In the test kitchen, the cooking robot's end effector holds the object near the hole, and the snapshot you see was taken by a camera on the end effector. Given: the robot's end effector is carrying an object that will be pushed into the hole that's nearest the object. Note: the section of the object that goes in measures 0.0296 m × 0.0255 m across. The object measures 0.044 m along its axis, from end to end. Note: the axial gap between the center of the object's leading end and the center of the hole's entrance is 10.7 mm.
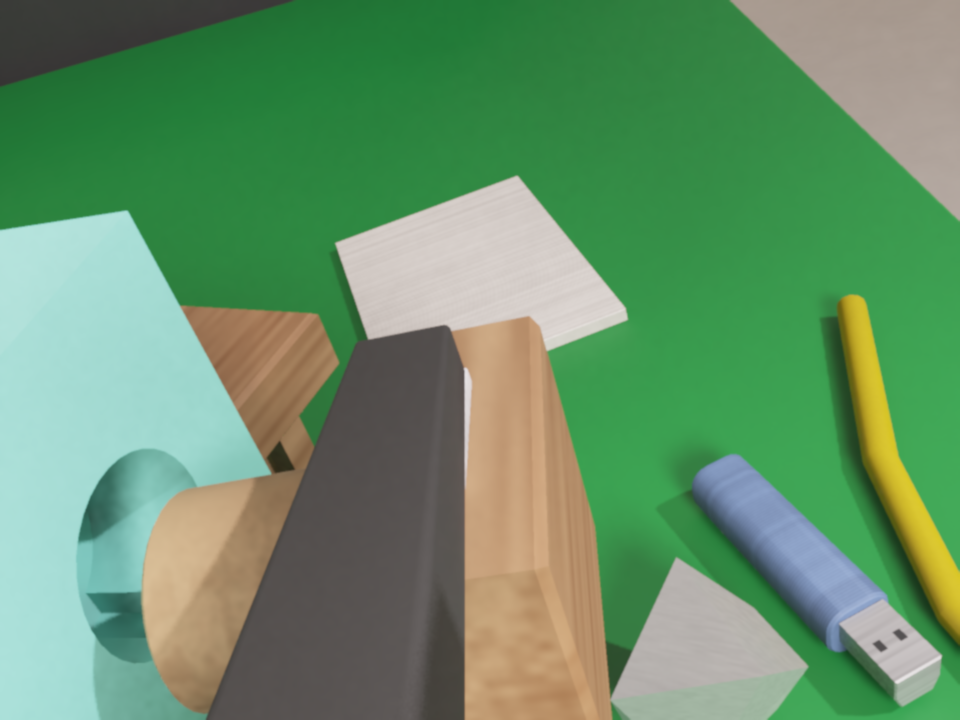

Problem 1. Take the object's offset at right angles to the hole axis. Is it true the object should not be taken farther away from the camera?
No
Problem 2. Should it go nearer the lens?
No
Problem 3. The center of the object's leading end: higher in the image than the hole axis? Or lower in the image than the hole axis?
Lower
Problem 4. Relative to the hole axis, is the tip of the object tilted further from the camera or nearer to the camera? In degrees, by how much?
Nearer, 5 degrees
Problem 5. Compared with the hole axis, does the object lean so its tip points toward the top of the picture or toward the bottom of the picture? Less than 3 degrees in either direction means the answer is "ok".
Down
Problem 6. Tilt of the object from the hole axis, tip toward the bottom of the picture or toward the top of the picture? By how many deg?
Down, 7 degrees
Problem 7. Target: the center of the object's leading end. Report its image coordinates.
(200, 598)
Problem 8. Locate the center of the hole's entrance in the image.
(150, 553)
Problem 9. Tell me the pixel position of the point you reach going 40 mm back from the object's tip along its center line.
(536, 547)
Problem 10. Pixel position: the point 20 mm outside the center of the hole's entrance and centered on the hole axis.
(292, 548)
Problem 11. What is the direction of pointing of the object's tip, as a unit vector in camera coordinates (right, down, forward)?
[-0.97, 0.18, 0.18]
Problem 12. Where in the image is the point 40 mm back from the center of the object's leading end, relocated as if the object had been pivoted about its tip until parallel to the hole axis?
(534, 593)
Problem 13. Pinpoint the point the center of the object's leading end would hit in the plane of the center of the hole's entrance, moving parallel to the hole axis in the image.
(122, 599)
